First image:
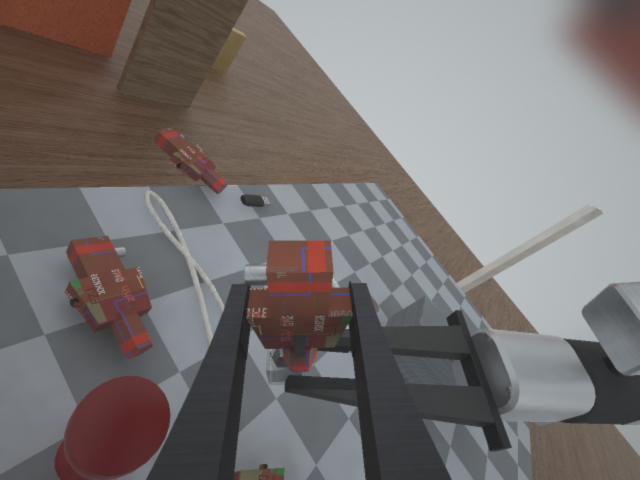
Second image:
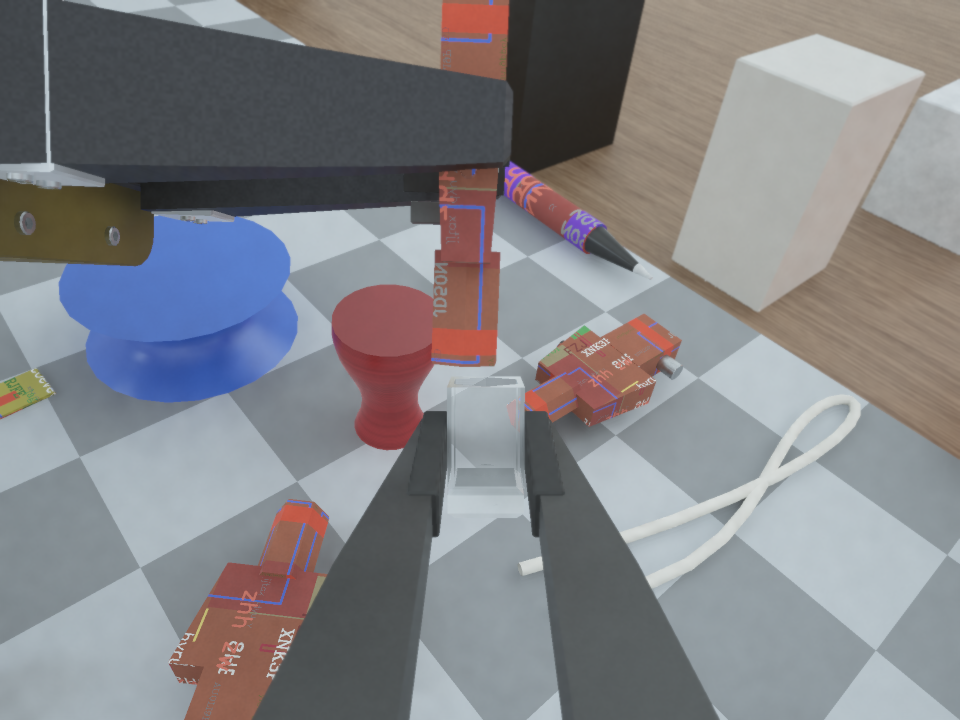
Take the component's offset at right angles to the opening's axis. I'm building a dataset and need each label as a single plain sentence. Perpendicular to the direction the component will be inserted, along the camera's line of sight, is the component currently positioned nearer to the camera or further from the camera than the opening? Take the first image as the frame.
It is positioned nearer to the camera.
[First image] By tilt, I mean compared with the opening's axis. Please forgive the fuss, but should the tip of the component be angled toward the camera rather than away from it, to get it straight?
No
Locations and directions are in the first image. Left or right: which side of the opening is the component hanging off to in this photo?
right
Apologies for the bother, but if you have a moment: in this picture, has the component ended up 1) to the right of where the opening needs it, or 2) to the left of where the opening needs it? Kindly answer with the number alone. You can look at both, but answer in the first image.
1
